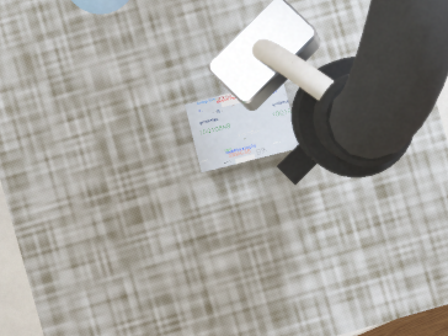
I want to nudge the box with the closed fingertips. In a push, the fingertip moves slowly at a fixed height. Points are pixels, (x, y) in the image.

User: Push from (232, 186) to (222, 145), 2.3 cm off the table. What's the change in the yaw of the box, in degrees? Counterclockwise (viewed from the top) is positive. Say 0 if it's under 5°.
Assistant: -22
